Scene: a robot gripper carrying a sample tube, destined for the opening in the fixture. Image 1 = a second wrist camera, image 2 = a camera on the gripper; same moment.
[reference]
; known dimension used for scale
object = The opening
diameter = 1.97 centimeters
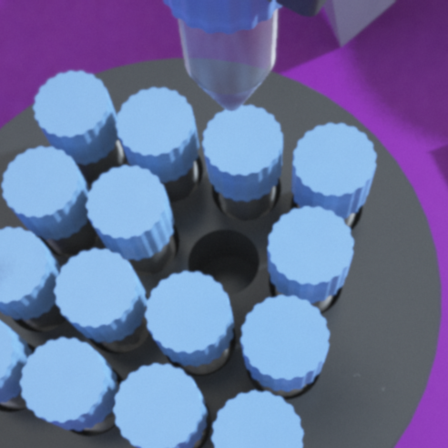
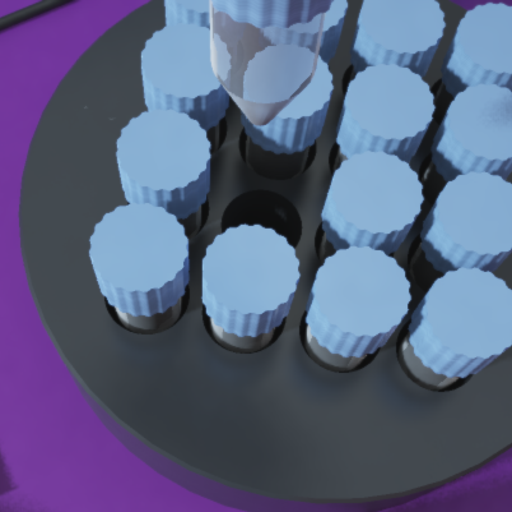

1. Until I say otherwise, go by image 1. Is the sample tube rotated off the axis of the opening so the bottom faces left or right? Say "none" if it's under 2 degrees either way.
none

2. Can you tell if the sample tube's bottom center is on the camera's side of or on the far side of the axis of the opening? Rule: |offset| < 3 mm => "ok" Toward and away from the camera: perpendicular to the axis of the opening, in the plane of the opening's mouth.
far side

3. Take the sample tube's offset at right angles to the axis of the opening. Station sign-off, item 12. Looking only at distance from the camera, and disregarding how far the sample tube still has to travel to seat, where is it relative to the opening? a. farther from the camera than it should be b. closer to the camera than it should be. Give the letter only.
a
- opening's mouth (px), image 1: (223, 262)
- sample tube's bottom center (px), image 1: (231, 102)
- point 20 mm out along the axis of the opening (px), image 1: (217, 232)
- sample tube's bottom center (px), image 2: (259, 115)
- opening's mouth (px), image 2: (261, 226)
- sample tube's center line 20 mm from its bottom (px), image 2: (266, 30)
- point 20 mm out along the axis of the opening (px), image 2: (268, 183)
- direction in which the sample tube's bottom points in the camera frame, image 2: [-0.05, 0.32, 0.94]
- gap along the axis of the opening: 59.4 mm
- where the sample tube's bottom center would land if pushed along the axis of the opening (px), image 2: (241, 263)
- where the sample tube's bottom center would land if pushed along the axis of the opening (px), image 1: (244, 229)
